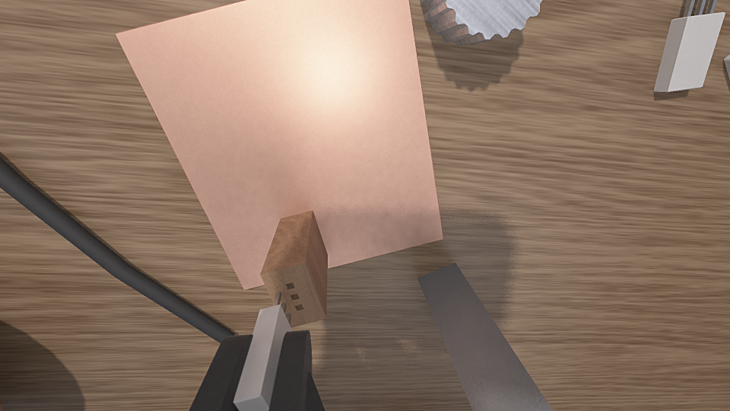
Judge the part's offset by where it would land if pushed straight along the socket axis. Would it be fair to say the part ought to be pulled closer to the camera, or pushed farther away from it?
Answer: pulled

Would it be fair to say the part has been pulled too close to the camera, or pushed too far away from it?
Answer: pushed

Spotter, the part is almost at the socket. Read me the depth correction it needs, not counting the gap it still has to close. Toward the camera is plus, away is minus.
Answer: +1 mm

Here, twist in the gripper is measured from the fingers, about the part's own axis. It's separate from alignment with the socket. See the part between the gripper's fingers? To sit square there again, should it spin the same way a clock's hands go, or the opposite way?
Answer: It should spin the same way as a clock's hands, by 13°.

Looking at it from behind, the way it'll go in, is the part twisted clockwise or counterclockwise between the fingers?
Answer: counterclockwise

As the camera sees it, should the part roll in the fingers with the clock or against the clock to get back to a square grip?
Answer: with the clock

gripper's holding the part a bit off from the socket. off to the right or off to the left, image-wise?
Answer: to the left

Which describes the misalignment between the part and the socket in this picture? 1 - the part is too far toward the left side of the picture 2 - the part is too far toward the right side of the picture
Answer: 1
